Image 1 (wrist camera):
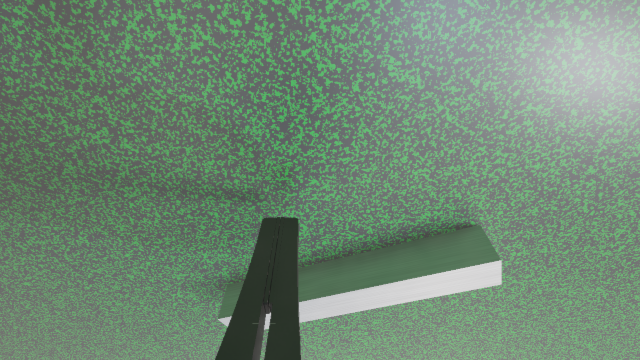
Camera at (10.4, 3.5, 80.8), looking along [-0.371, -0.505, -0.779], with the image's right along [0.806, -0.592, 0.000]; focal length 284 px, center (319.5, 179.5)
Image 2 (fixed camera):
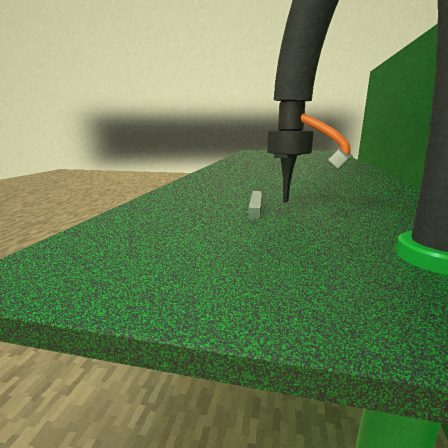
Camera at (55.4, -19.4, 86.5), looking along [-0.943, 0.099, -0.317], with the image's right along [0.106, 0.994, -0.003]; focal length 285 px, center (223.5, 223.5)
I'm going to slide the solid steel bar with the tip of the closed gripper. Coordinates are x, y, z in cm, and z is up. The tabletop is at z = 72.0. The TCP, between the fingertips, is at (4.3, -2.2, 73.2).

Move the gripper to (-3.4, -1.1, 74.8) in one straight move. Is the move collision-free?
Yes.

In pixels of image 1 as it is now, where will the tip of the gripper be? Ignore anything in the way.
(123, 308)
